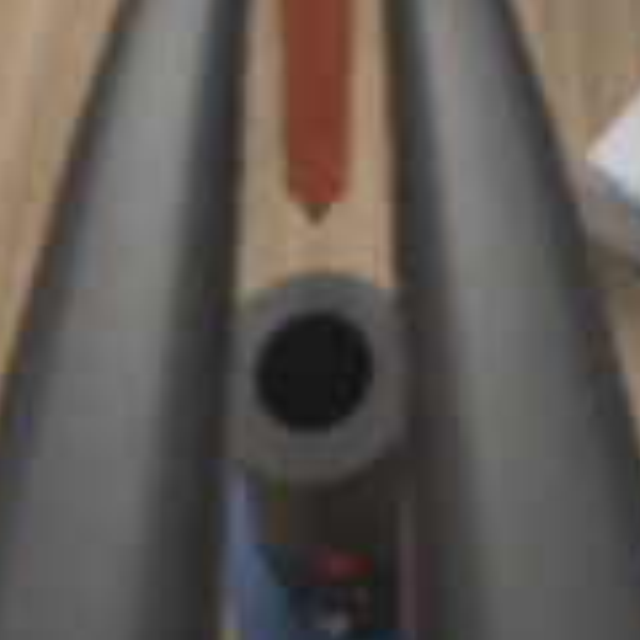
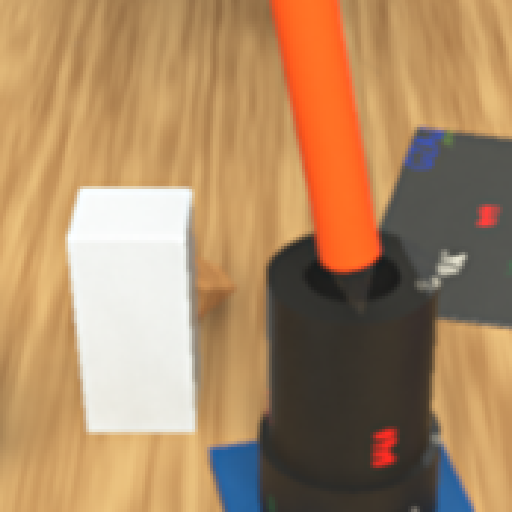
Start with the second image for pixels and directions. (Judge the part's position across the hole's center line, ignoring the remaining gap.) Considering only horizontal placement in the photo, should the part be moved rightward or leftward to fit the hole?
It should be moved leftward.
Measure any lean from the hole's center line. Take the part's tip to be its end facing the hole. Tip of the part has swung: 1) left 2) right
2
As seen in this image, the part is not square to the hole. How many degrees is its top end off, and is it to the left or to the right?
9 degrees, to the left
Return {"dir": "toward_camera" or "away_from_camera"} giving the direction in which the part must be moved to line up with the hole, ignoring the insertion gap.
{"dir": "away_from_camera"}
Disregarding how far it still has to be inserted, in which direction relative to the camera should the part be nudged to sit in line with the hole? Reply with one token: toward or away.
away
